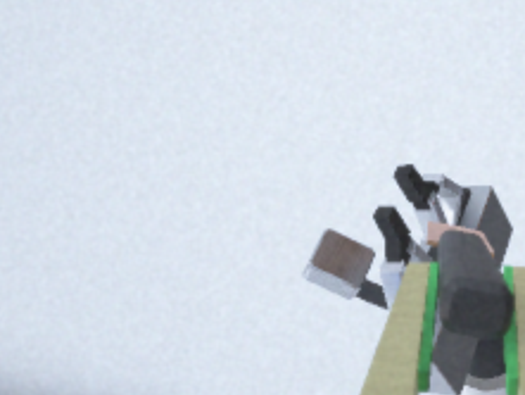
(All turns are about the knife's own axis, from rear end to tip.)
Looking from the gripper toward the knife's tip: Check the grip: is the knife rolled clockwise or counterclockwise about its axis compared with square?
clockwise

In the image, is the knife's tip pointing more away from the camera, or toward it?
away

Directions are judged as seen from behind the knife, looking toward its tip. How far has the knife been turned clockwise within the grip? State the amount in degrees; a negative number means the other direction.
9
